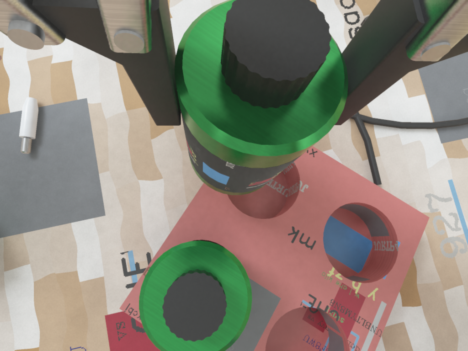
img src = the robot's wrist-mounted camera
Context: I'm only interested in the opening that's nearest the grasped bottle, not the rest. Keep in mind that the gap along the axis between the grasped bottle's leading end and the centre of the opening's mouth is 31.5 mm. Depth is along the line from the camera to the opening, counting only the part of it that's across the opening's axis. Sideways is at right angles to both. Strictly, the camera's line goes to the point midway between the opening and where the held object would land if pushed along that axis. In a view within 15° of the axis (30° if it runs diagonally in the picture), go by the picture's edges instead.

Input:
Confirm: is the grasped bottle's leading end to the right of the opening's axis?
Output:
no

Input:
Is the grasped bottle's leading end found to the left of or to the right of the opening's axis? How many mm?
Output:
20.3 mm left

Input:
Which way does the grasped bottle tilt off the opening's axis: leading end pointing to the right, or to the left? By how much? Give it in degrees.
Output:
2° left

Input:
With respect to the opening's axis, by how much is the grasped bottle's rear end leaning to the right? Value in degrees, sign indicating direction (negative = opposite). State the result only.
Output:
+2

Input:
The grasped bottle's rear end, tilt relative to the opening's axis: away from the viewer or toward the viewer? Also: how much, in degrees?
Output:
1° toward

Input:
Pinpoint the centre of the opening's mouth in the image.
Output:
(262, 180)

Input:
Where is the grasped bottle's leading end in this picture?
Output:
(234, 150)

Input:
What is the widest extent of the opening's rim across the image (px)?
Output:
77

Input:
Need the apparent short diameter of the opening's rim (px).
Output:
73

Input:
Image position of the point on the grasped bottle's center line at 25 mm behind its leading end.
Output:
(241, 132)

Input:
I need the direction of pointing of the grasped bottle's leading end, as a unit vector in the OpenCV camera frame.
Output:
[-0.11, 0.21, 0.97]

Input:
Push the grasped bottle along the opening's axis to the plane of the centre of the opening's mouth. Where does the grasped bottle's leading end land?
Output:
(230, 167)

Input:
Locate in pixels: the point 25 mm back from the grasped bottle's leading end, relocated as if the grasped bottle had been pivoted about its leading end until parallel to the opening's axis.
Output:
(240, 130)

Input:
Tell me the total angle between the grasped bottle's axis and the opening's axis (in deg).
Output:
2
